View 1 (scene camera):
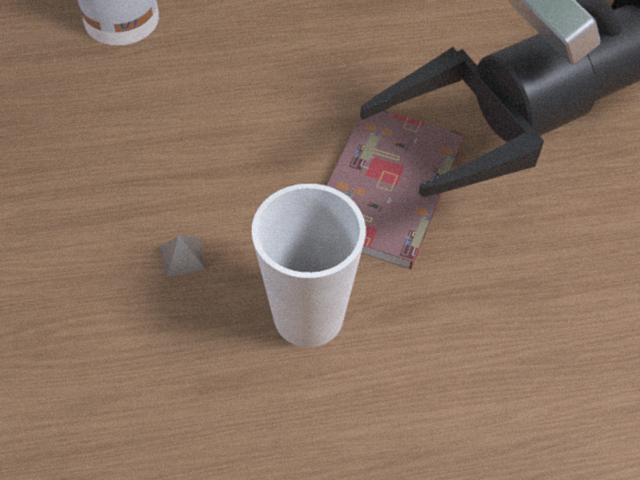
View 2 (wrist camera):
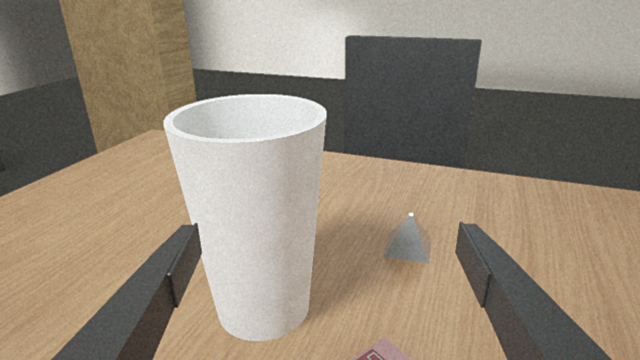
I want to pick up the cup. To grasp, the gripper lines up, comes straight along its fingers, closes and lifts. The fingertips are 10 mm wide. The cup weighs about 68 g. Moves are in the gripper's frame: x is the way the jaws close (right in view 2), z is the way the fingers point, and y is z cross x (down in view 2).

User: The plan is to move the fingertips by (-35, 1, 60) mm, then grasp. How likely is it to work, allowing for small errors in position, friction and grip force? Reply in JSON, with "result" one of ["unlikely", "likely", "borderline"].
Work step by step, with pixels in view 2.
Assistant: Open fingertips: (155, 159) and (330, 158)
Their height above the table: 98 mm
Way in: clear.
The fingers overlap it by 12 mm from their tips.
They meet a corner or a slope.
That's too steep for friction to hold.
Answer: {"result": "unlikely"}

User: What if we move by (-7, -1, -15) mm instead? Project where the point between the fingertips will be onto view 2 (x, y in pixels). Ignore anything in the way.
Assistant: (299, 266)
